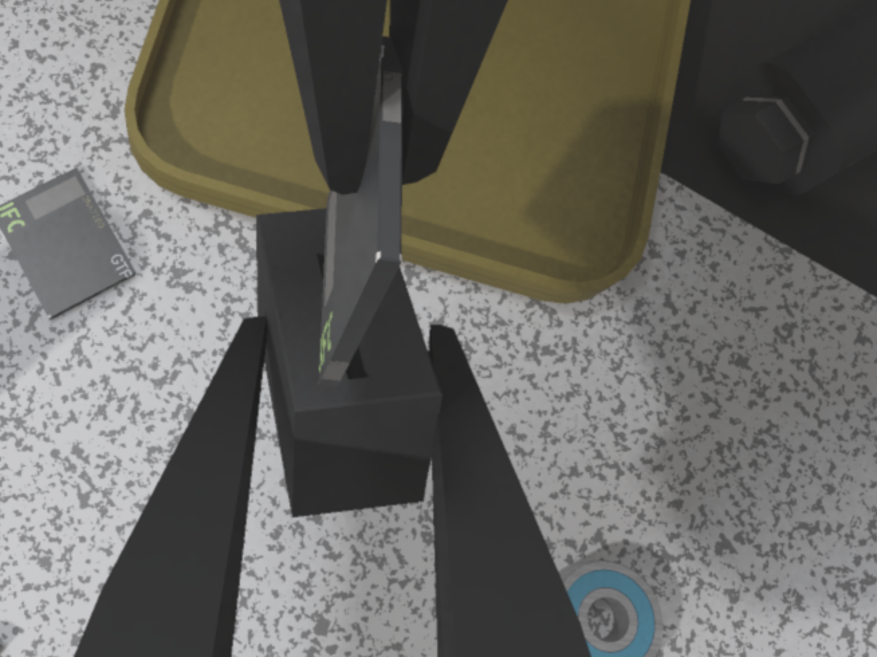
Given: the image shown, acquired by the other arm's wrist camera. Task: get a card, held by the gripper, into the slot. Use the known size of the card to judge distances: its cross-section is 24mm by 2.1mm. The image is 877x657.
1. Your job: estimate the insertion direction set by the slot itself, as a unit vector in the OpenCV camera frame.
[0.00, 0.73, 0.69]
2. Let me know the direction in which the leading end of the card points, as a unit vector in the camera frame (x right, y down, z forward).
[-0.11, 0.45, 0.89]
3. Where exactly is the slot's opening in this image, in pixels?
(341, 311)
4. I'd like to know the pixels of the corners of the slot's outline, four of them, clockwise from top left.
(316, 253), (335, 251), (369, 377), (347, 379)
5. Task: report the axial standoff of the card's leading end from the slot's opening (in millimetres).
22.3 mm
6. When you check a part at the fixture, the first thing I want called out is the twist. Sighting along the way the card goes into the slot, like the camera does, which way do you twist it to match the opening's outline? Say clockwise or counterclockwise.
counterclockwise
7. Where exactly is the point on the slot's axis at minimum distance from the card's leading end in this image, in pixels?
(349, 193)
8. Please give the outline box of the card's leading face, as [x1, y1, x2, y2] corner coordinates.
[318, 199, 343, 387]
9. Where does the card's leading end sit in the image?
(331, 289)
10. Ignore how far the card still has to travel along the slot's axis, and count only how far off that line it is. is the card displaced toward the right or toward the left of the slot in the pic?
toward the left
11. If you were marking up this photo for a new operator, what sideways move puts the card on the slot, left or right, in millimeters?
Right, 1.4 mm
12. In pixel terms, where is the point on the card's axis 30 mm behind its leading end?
(386, 153)
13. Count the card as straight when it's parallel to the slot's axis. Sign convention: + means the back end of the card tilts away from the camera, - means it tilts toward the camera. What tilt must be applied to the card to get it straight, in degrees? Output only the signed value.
+19
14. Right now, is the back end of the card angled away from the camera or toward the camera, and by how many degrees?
Toward the camera, 19 degrees
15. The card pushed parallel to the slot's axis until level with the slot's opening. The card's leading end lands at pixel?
(324, 407)
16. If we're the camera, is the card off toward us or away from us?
toward us
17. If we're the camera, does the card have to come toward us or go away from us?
away from us
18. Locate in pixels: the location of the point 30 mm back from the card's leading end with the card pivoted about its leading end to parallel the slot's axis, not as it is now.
(344, 74)
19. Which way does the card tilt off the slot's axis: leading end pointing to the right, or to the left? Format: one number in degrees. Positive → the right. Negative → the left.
-8
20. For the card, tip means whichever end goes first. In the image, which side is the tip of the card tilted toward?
Left
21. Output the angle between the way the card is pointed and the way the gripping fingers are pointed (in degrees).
23°
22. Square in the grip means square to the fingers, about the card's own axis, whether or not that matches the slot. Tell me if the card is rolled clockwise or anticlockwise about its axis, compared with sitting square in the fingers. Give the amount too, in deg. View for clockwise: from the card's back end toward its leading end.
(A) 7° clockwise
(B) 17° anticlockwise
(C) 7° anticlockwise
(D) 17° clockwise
D
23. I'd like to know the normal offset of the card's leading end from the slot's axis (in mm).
17.5 mm
